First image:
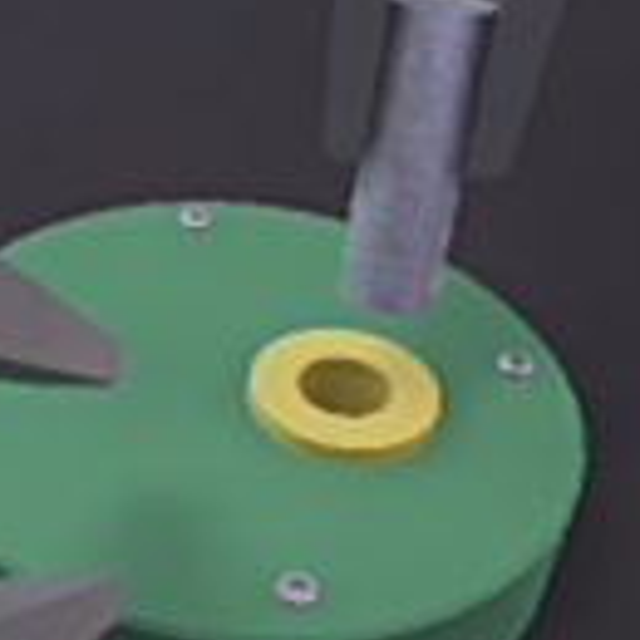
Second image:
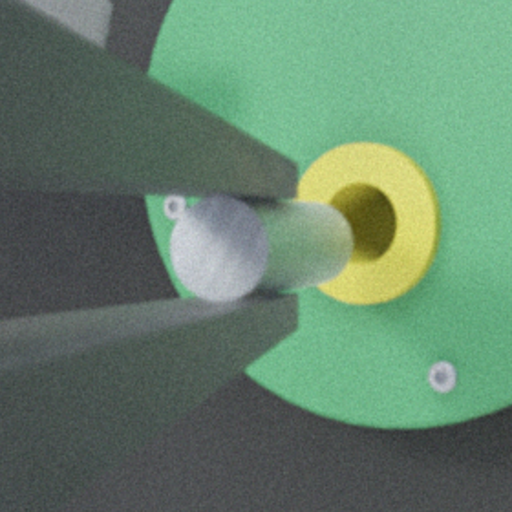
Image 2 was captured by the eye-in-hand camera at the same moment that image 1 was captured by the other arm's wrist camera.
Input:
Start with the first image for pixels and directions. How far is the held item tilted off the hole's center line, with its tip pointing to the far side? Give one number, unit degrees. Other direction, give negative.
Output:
-11.4

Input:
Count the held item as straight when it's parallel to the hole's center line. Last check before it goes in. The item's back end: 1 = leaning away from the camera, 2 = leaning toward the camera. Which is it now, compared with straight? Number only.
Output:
1
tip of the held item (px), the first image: (386, 295)
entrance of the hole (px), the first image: (344, 386)
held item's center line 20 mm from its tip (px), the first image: (413, 153)
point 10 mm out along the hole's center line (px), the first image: (355, 330)
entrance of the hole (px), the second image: (359, 223)
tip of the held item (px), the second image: (312, 243)
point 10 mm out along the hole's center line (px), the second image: (332, 223)
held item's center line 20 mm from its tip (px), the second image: (270, 246)
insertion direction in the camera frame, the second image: [0.50, 0.00, 0.86]
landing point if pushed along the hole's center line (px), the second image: (359, 241)
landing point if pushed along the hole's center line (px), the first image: (366, 389)

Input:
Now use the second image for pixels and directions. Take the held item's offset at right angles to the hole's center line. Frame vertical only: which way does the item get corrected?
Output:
Toward the top

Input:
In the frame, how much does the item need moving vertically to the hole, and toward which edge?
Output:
3 mm, toward the top edge
